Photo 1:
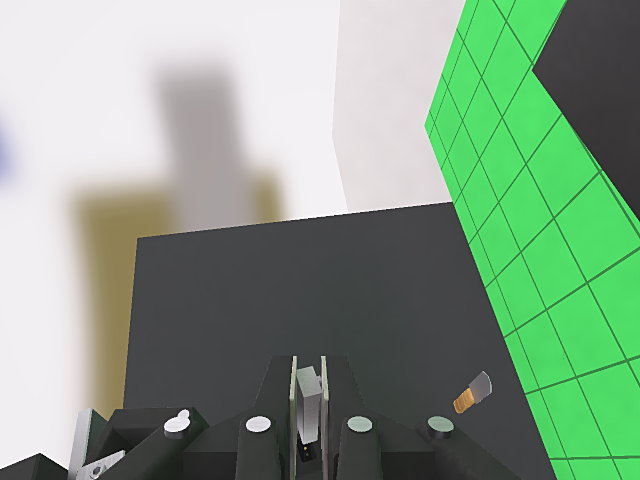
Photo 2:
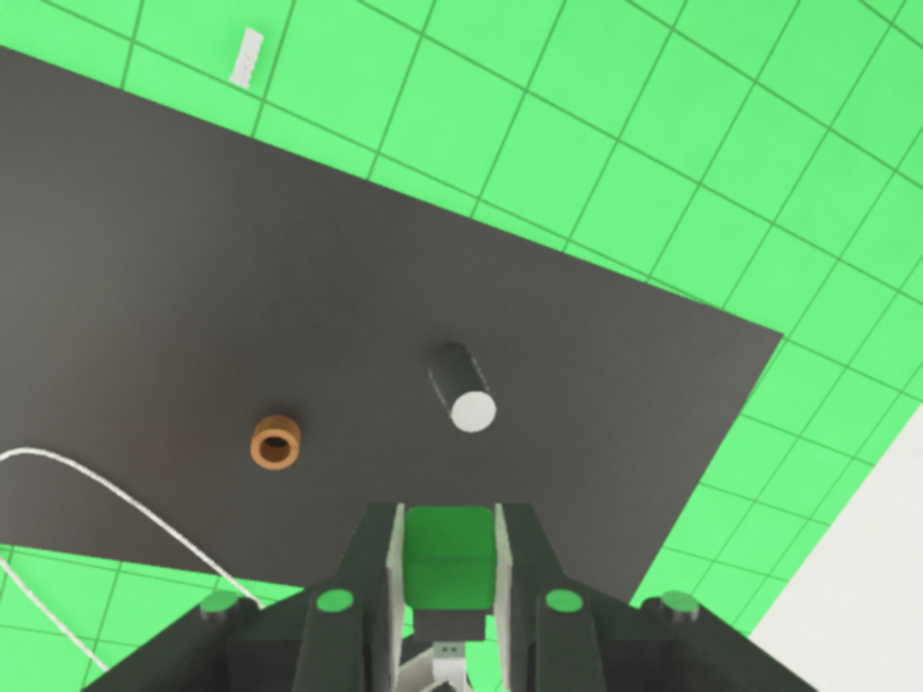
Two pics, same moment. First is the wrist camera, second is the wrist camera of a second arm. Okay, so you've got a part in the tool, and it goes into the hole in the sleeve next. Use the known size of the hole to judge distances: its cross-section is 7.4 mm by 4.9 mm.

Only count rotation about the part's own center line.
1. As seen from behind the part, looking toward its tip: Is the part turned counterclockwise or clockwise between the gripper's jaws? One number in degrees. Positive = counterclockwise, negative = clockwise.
+17.4

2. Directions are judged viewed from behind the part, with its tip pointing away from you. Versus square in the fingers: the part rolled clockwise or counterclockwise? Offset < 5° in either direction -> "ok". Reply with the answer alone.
Counterclockwise
